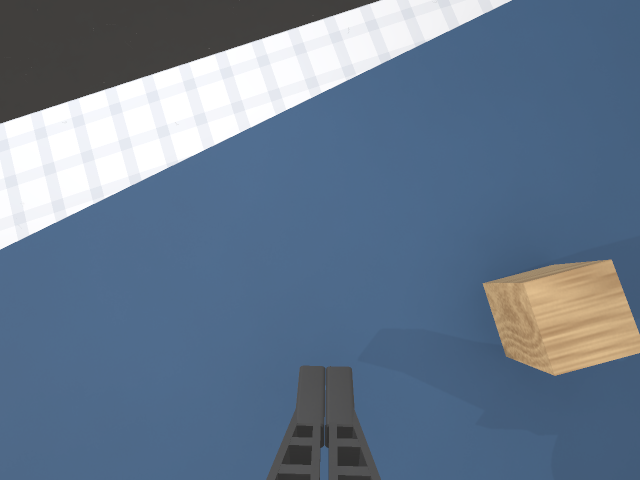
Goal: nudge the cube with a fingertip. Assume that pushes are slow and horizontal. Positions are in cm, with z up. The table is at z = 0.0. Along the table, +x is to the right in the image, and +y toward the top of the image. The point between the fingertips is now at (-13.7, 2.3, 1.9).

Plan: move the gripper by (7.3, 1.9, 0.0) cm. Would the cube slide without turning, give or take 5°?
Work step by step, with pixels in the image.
The push goes from (325, 377) to (532, 322).
In the image, it goes mostly right.
The center of mass is at (553, 312). Projected to the push's height, it's at (560, 313).
The push's line passes through the center of mass.
Pushing right, through the center of mass, slides it with almost no turn.
Answer: Yes
